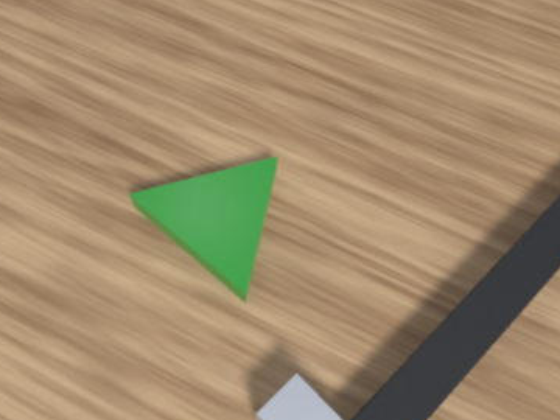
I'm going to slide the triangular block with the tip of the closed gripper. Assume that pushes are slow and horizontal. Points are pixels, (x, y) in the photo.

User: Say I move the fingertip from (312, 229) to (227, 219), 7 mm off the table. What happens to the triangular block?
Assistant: It slides along with almost no turn.
